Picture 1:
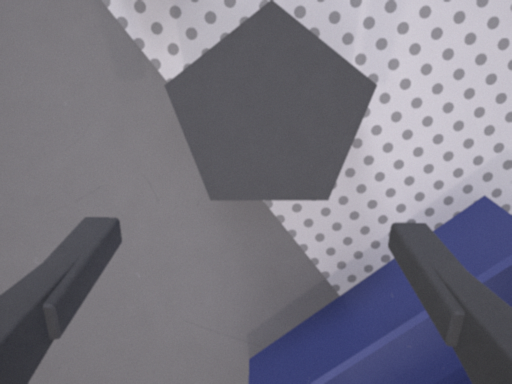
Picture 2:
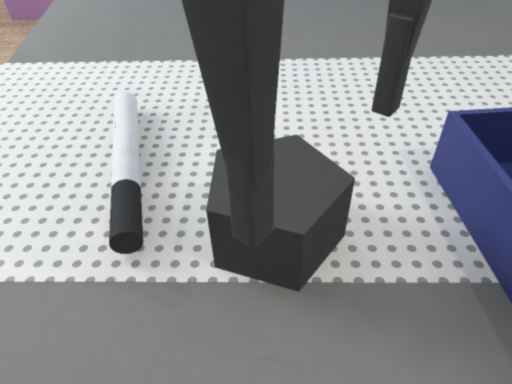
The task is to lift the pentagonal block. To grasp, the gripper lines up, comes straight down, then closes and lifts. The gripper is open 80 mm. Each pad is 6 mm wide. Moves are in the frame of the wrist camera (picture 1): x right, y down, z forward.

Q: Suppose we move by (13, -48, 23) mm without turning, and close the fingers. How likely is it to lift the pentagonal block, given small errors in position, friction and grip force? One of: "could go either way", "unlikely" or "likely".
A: could go either way

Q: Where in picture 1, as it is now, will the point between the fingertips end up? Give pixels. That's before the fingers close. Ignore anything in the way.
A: (290, 90)

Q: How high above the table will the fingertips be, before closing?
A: 26 mm

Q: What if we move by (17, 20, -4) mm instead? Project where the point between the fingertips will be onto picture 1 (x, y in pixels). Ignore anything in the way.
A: (313, 304)

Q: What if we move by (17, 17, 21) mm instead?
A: (304, 274)

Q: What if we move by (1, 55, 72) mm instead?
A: (258, 331)

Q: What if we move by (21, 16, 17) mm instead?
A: (317, 273)
